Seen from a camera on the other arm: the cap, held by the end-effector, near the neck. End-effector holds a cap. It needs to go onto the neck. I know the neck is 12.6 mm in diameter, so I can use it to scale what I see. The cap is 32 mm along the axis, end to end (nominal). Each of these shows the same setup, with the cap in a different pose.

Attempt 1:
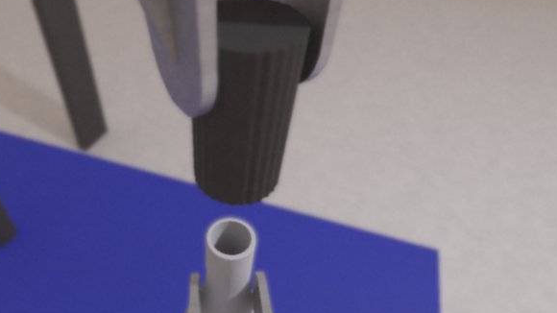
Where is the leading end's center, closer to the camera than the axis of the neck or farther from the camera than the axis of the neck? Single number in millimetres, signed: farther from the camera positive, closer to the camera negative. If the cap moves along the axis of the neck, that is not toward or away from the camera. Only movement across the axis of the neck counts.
0.0
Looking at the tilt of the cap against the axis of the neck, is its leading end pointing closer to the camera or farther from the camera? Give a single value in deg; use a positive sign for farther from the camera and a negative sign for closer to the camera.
0
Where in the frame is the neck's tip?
(231, 237)
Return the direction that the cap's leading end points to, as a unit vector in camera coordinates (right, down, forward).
[-0.02, 0.67, 0.74]

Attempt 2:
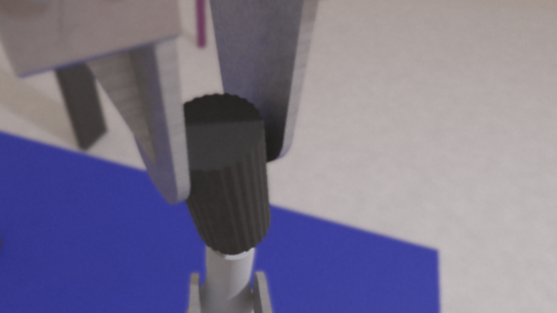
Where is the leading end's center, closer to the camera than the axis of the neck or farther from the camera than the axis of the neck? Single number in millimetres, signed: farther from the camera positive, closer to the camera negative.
-0.4
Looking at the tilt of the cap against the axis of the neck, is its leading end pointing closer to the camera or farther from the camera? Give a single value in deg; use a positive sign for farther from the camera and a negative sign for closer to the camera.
8
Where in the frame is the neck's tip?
(231, 237)
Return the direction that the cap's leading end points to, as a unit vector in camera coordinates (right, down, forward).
[0.15, 0.57, 0.81]

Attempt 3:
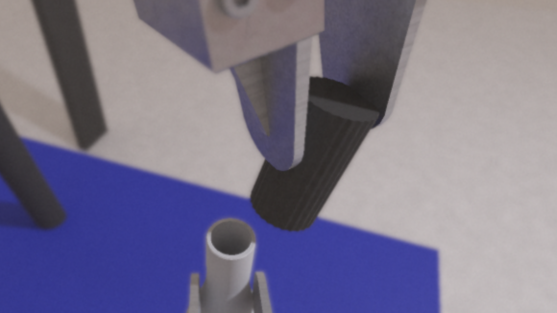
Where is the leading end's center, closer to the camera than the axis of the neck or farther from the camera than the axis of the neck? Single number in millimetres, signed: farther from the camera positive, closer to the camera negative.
9.3
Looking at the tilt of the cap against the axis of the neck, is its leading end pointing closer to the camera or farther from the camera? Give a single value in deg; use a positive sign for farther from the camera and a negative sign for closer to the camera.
-10
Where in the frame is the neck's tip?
(231, 237)
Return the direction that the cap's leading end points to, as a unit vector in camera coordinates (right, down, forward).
[-0.25, 0.74, 0.63]

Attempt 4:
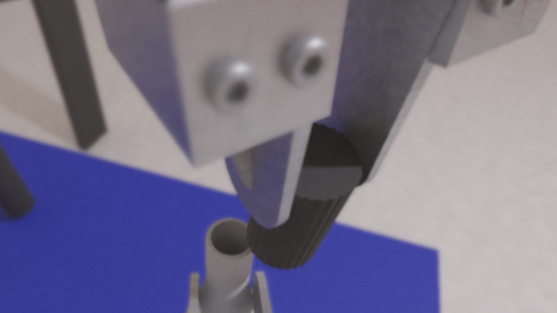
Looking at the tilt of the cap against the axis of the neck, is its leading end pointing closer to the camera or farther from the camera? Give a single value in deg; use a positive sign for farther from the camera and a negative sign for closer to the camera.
8
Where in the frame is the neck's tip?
(231, 237)
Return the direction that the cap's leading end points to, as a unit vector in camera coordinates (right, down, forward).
[-0.03, 0.56, 0.83]

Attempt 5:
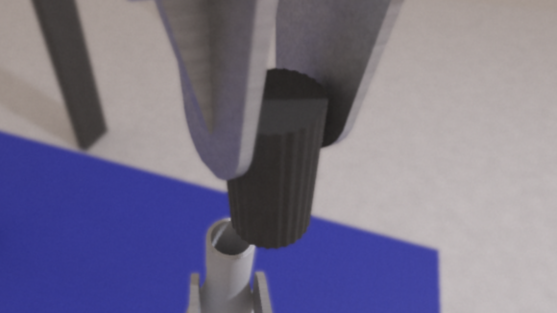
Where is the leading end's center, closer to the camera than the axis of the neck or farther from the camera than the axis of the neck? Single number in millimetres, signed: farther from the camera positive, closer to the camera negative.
-1.3
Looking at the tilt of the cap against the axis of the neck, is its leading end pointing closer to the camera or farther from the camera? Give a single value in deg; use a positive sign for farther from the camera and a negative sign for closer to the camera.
2
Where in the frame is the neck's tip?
(231, 237)
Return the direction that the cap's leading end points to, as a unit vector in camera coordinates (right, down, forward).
[0.10, 0.66, 0.74]

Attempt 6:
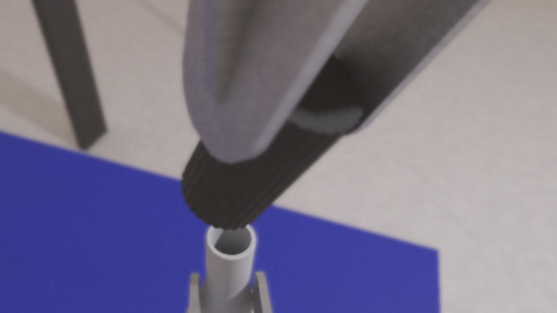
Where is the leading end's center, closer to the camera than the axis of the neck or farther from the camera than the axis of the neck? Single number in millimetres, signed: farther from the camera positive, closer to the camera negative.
-4.3
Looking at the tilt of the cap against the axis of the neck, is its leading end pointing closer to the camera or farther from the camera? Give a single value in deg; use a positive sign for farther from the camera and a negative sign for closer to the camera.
10
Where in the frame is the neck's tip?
(231, 237)
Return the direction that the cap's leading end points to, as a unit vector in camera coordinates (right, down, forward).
[-0.33, 0.48, 0.81]

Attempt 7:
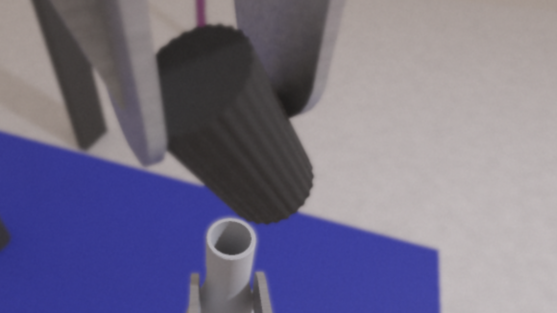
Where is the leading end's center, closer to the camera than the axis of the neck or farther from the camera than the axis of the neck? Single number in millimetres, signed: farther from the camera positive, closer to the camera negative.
-3.7
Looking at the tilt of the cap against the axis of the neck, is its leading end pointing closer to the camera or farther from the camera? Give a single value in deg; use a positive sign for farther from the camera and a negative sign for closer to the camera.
19
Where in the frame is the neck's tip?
(231, 237)
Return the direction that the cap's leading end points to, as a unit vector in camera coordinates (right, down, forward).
[0.43, 0.42, 0.80]

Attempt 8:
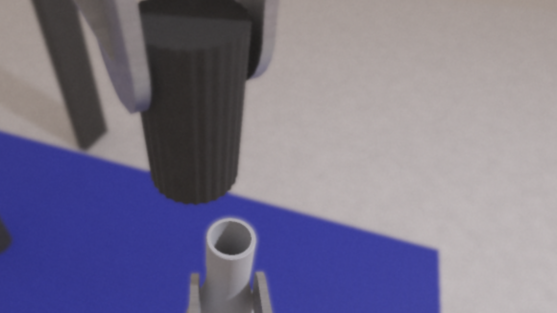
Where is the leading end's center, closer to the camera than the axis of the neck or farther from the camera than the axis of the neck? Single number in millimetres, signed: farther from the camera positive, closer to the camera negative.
-0.8
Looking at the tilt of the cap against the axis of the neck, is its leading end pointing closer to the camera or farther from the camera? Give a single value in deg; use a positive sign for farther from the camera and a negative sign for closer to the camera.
1
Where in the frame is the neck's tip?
(231, 237)
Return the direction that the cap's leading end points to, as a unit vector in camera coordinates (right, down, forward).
[-0.02, 0.65, 0.76]
